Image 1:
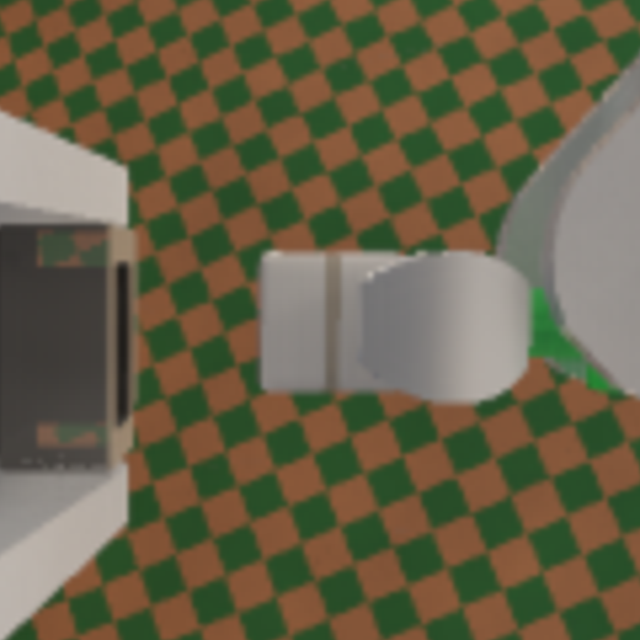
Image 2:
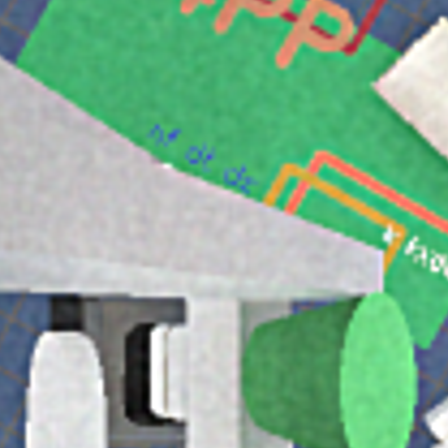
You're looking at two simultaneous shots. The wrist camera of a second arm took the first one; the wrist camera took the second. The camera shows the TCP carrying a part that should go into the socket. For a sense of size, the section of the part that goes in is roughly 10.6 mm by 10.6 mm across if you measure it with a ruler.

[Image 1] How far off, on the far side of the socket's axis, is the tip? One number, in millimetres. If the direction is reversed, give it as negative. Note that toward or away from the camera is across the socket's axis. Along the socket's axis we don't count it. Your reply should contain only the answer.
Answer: 1
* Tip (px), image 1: (260, 320)
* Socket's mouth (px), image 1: (122, 343)
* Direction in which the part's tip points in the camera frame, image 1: [-0.99, -0.01, 0.11]
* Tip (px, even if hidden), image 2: (190, 370)
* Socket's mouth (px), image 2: (172, 374)
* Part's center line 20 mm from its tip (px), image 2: (265, 376)
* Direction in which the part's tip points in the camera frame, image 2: [-0.49, 0.00, 0.87]
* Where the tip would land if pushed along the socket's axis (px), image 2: (158, 362)
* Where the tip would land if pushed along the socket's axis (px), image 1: (124, 319)
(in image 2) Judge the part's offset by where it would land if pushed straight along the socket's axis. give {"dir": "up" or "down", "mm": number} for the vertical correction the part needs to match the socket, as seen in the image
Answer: {"dir": "down", "mm": 1}
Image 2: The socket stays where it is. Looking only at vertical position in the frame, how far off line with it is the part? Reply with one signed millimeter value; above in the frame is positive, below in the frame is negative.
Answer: +1 mm
